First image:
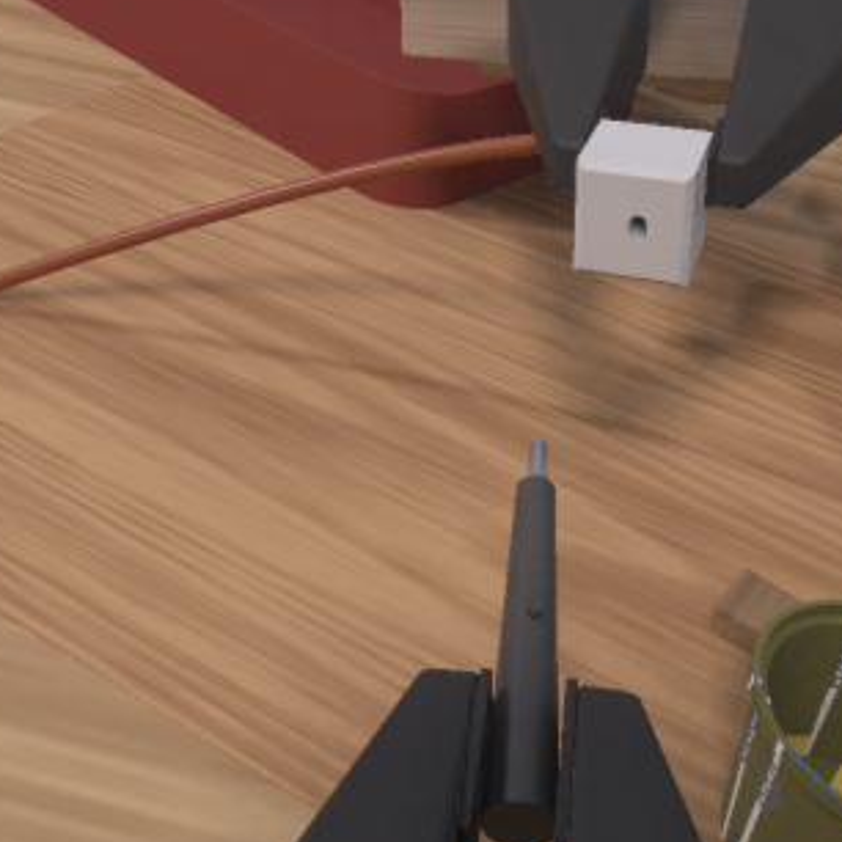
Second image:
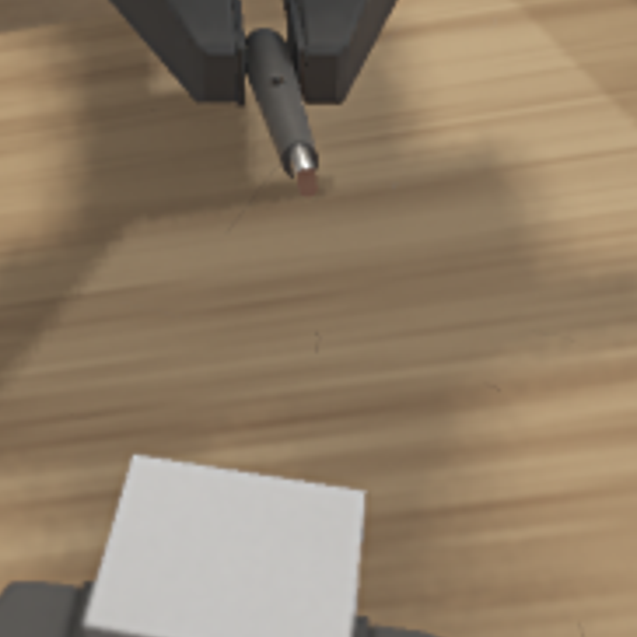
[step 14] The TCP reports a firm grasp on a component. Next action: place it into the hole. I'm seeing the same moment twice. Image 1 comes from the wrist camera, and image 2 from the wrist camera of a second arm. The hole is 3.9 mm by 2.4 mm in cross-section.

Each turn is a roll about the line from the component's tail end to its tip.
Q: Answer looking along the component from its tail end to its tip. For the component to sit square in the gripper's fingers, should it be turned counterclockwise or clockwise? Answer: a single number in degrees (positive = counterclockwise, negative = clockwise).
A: +9
